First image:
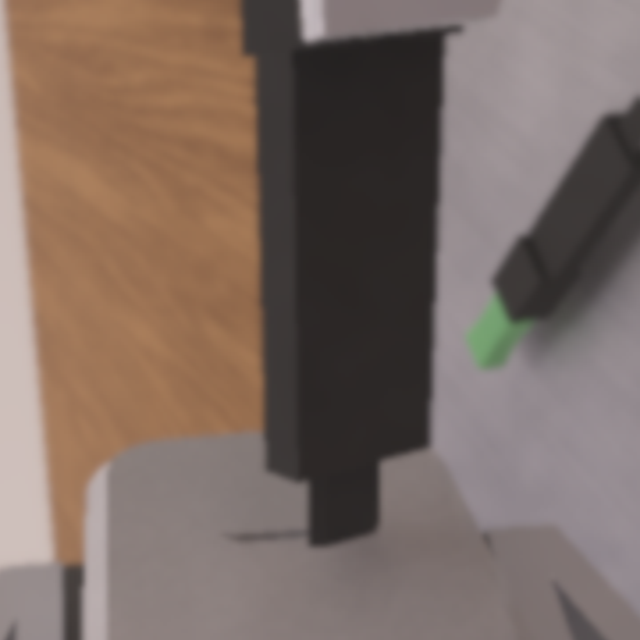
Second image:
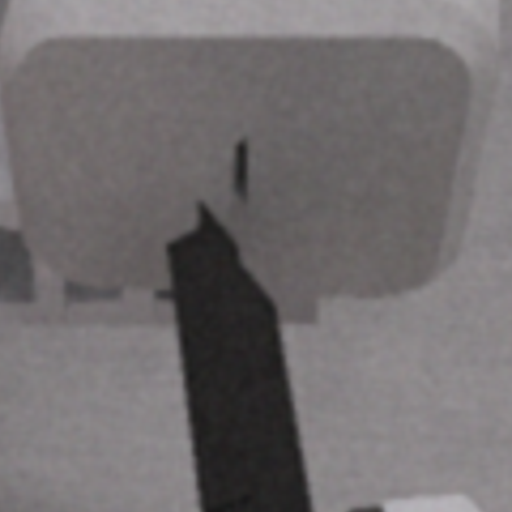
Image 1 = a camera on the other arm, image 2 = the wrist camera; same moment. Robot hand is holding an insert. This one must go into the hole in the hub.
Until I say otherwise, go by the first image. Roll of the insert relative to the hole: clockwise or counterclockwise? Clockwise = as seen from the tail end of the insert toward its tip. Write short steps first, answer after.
Across its tip, its midline runs from (312, 549) to (382, 528)
Matched to the hole, that would run from (303, 541) to (392, 535)
So it's rolled about 29° counterclockwise
So: Counterclockwise

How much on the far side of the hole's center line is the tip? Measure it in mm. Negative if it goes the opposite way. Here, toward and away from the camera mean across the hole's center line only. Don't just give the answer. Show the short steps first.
The first image: tip at (348, 538), hole at (271, 535)
The second image: tip at (214, 223), hole at (240, 169)
Let g be the gap along the axis, d the offset away from the first image's camera, and s the offset to the right in the first image
s ≈ 5.1 mm
In the first image it looks -0.3 mm out along the axis: 0.84 g + 0.55 d - 0.02 s = -0.3
In the second image it looks -1.4 mm across the axis (right is positive): 1.0 d - 0.07 s = -1.4
Solving: g = 0.4 mm, d = -1.0 mm
So: -1.0

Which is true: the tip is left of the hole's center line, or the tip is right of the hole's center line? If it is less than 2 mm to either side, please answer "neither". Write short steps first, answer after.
Tip at (348, 538), hole at (271, 535)
Gap along the axis ≈ 0.5 mm
Pushed straight in, it lands at (347, 545)
Its miss has a component of 76.8 px right
Scale that way ≈ 14.95 px/mm
Offset = 76.8 / 14.95 = 5.1 mm
So: Right

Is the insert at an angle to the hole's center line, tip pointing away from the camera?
No

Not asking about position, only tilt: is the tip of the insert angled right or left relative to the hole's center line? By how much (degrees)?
Right, 2°

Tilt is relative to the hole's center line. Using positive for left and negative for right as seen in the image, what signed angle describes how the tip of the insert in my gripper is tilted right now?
-2°
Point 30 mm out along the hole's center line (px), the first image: (269, 64)
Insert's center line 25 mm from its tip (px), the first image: (350, 136)
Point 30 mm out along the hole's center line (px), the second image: (195, 496)
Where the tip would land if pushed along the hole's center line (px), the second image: (215, 218)

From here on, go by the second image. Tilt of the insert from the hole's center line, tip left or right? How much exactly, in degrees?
Left, 12°
